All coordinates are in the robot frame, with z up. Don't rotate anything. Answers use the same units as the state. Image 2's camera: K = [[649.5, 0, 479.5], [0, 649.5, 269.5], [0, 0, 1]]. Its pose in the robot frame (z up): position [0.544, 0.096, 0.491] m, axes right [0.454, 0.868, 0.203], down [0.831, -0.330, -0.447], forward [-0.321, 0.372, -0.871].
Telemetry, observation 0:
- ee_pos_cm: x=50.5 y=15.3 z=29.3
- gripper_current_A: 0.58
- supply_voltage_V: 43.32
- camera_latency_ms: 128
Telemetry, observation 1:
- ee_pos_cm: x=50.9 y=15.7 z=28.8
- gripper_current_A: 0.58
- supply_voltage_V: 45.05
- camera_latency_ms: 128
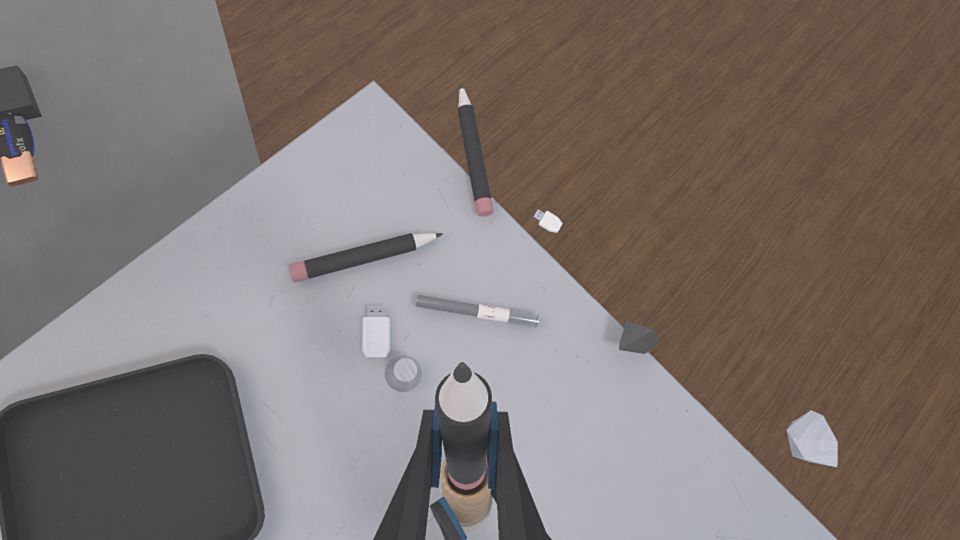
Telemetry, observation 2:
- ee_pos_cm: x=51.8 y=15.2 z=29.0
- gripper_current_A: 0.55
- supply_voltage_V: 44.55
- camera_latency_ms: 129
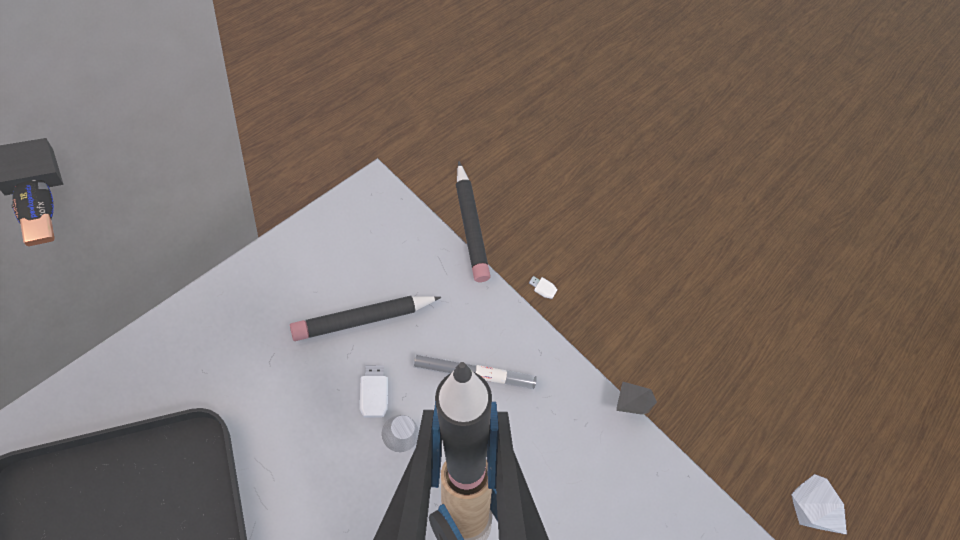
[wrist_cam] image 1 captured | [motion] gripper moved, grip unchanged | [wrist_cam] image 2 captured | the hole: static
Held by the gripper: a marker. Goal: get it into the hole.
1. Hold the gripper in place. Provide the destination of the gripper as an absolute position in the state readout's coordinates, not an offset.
x=51.8 y=15.2 z=29.0
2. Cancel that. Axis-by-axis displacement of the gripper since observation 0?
x=1.3 y=-0.1 z=-0.3
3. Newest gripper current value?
0.55 A
